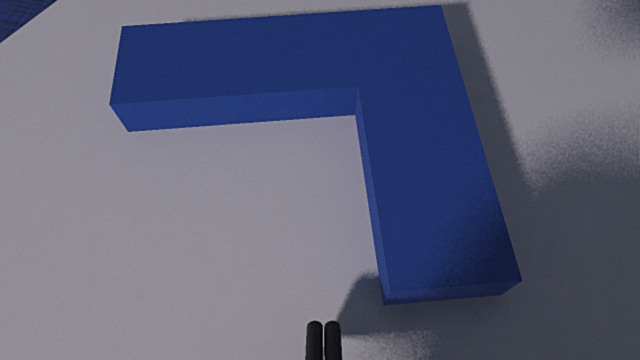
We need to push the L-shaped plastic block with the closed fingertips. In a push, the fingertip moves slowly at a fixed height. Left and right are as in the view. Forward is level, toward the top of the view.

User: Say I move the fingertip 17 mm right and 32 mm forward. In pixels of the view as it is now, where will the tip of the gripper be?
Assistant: (394, 198)

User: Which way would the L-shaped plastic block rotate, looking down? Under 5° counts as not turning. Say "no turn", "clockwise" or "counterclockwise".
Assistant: counterclockwise

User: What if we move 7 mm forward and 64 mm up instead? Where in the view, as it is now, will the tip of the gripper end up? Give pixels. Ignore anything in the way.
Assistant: (322, 150)
